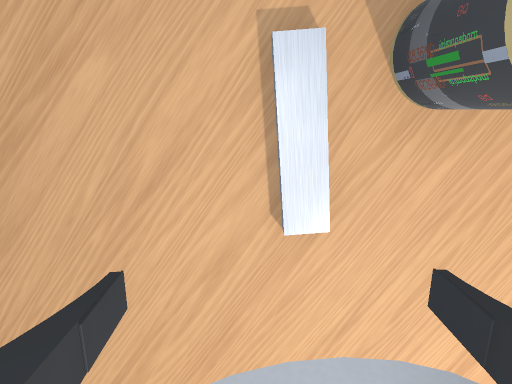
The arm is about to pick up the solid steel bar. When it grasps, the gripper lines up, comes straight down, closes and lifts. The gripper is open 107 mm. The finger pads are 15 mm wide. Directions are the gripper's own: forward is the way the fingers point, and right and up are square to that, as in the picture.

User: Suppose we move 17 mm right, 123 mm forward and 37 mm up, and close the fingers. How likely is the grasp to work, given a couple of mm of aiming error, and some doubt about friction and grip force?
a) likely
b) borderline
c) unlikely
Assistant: b

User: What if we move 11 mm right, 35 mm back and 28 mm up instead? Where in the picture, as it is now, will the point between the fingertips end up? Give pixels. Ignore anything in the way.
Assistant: (341, 256)
